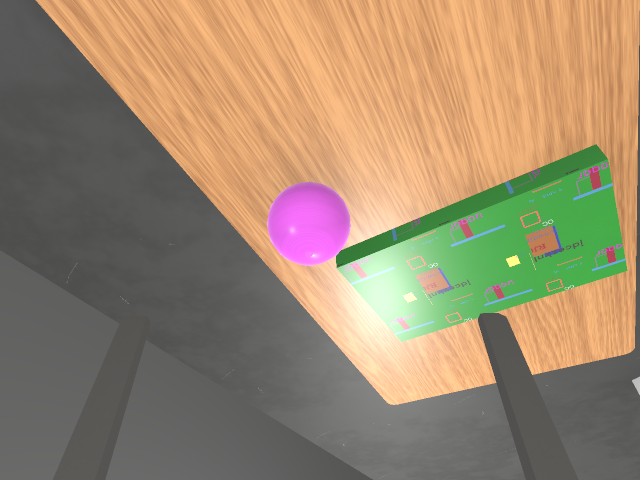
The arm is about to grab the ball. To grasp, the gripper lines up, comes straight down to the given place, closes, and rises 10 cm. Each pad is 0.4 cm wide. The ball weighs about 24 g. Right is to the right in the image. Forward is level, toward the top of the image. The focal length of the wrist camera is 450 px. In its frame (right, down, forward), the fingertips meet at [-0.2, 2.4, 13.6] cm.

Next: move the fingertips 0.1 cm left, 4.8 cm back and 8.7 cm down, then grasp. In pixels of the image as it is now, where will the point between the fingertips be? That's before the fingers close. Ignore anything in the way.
[311, 231]

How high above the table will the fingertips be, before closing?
2.4 cm

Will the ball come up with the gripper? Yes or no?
Yes
